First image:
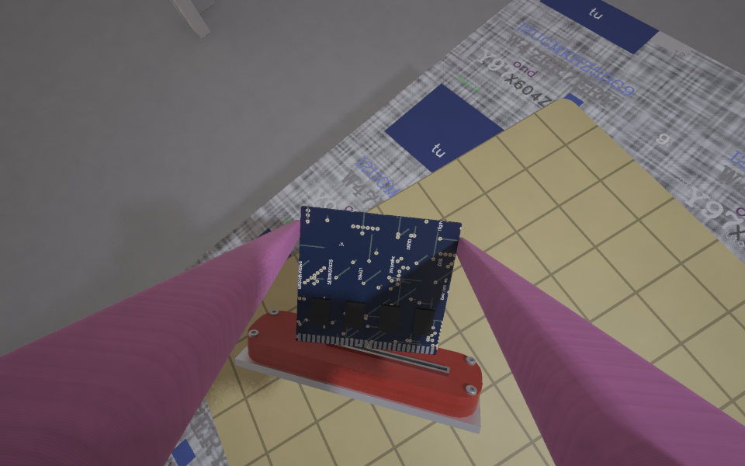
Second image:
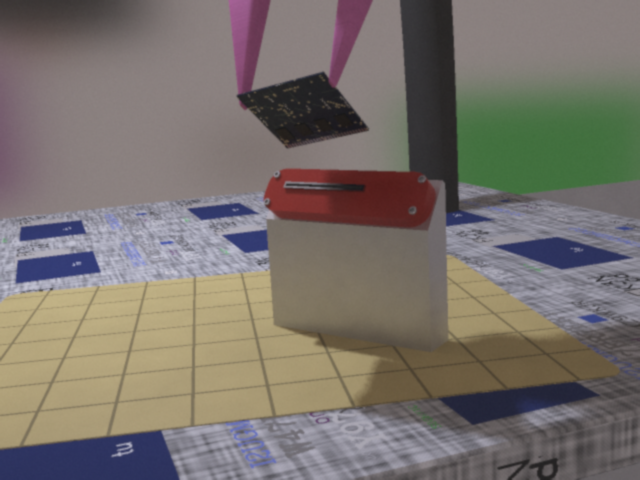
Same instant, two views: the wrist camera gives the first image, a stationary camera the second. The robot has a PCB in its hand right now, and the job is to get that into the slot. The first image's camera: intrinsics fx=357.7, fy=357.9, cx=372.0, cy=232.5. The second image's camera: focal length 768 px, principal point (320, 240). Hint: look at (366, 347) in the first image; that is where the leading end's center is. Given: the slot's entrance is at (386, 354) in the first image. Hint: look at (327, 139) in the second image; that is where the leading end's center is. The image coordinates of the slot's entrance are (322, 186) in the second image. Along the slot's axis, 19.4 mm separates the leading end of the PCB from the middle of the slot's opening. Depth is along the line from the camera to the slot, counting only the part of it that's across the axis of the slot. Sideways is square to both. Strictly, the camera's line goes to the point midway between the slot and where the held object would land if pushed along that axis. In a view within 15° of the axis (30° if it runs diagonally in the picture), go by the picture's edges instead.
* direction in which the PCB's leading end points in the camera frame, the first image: [-0.10, 0.94, 0.33]
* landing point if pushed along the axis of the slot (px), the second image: (341, 155)
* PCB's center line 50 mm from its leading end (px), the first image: (379, 236)
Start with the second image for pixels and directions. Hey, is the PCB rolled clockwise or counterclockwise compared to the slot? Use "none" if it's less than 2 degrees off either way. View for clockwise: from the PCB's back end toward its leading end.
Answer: counterclockwise
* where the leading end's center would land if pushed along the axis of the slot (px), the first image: (361, 383)
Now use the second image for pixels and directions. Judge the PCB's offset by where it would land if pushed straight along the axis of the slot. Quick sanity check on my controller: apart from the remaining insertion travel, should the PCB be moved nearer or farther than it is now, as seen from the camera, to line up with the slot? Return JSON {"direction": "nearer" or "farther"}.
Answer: {"direction": "nearer"}
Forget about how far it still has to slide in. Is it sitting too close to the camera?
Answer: No
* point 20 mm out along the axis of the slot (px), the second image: (307, 170)
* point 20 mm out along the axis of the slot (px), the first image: (391, 320)
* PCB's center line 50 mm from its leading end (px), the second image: (286, 93)
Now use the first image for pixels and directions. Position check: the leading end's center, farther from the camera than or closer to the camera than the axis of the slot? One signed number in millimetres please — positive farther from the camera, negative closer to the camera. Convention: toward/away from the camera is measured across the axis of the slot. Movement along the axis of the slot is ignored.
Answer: -22.2
